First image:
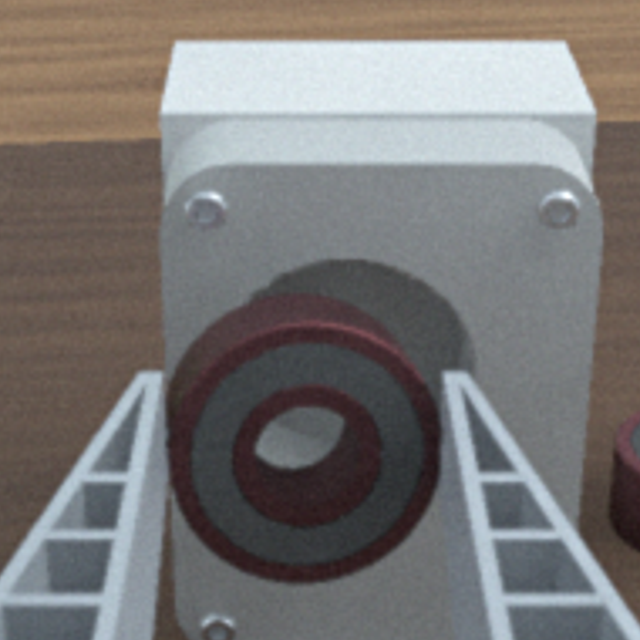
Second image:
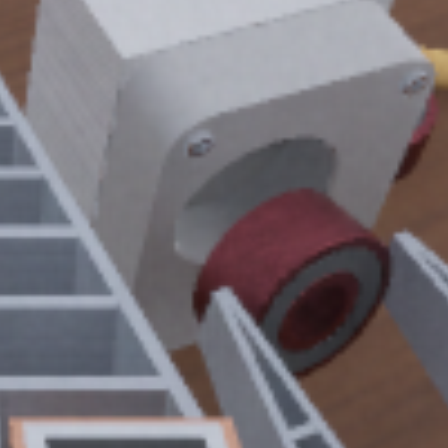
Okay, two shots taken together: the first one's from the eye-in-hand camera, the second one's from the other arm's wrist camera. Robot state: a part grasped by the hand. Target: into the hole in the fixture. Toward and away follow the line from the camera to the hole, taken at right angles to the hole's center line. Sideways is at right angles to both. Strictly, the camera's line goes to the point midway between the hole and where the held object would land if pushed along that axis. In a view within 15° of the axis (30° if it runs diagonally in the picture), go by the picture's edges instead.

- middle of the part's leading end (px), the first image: (294, 420)
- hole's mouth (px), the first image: (344, 381)
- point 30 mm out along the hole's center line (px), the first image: (350, 510)
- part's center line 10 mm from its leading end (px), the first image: (304, 448)
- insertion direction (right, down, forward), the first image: [0.00, -0.49, 0.87]
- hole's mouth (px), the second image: (256, 202)
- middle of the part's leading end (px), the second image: (266, 263)
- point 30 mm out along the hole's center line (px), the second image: (355, 342)
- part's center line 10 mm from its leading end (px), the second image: (307, 301)
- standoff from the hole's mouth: 12.7 mm
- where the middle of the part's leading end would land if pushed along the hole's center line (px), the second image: (227, 206)
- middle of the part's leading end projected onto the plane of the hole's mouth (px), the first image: (294, 370)

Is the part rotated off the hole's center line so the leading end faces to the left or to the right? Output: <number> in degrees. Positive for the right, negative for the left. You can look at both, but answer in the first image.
-7

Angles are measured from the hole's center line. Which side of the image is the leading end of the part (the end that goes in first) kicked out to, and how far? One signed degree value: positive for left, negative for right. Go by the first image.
7°

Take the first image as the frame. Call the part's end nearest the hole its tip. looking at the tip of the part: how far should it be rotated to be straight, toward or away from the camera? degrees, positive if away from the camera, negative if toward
-10°

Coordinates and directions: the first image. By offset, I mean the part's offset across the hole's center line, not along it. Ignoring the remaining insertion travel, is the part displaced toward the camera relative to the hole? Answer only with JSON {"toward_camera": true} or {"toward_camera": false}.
{"toward_camera": true}

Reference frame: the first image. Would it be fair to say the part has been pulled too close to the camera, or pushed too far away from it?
pulled

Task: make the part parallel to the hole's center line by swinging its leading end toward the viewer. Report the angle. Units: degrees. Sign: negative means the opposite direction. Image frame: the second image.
+5

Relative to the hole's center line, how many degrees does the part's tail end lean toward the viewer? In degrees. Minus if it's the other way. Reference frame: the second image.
+5
